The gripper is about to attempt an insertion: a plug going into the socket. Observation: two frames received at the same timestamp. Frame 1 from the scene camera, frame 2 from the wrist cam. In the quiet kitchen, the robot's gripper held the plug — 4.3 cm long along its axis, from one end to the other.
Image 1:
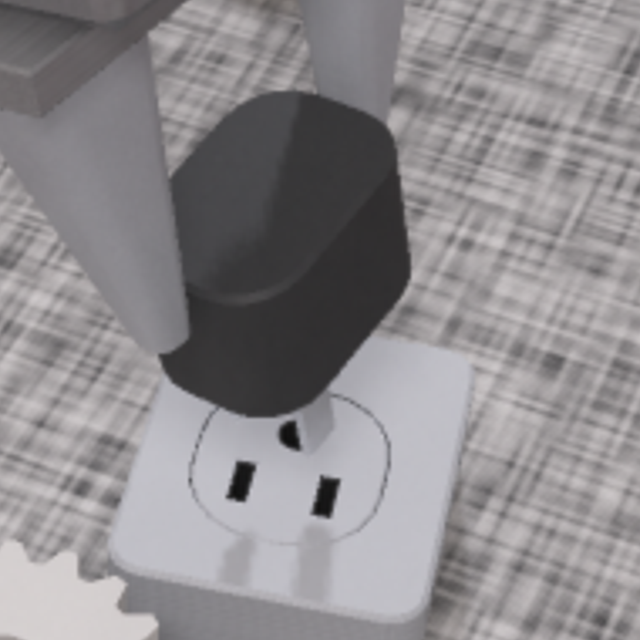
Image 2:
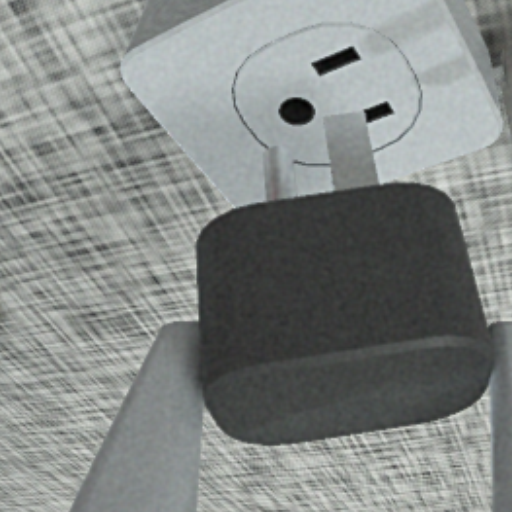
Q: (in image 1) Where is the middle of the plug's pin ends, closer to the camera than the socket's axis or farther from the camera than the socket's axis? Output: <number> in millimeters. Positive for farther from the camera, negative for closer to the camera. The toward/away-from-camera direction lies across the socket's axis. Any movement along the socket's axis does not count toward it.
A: 1
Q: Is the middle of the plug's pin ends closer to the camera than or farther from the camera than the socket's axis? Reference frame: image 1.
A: Farther
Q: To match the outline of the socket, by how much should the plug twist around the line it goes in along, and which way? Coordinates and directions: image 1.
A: Anticlockwise, 23°.
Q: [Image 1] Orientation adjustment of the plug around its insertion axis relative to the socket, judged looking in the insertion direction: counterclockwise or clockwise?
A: counterclockwise
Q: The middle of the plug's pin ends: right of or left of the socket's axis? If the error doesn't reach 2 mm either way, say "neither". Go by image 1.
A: neither
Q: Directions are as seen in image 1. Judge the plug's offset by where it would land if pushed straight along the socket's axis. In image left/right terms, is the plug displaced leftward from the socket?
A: No
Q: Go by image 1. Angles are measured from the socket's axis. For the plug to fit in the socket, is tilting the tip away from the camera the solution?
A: No
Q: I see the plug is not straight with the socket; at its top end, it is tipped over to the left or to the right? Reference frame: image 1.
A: It is tipped to the left.
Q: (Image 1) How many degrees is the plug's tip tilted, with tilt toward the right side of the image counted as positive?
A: 10°
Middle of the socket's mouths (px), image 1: (290,463)
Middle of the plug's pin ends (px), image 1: (303,400)
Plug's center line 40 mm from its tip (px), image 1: (264,206)
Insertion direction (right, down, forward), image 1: [0.02, 0.60, 0.80]
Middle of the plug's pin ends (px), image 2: (313,148)
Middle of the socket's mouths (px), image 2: (326,99)
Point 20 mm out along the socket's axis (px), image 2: (321,181)
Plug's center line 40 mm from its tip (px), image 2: (349,379)
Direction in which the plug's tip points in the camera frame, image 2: [-0.16, -0.82, 0.55]
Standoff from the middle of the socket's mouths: 13 mm
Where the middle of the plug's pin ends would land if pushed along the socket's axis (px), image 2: (317,98)
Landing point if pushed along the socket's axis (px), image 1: (298,458)
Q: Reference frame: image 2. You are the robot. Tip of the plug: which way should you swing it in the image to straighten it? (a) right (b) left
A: a
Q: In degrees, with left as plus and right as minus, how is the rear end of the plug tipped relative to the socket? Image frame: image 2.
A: -10°
